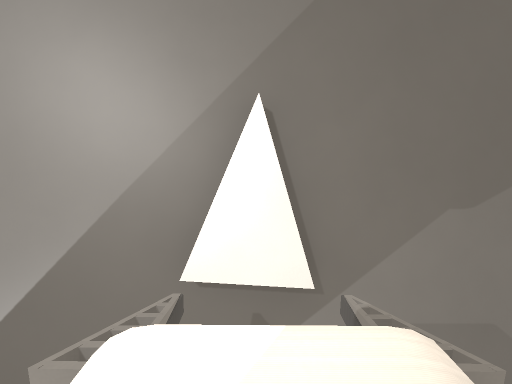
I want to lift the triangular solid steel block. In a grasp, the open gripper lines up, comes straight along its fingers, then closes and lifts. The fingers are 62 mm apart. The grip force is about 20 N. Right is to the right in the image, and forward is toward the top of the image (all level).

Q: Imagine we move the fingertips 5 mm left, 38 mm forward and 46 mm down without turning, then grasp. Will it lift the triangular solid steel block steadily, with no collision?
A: Yes

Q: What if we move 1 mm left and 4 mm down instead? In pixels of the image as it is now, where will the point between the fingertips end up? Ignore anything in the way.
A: (259, 300)

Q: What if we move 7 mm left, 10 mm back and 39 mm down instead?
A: (246, 299)

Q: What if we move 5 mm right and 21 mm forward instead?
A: (273, 250)
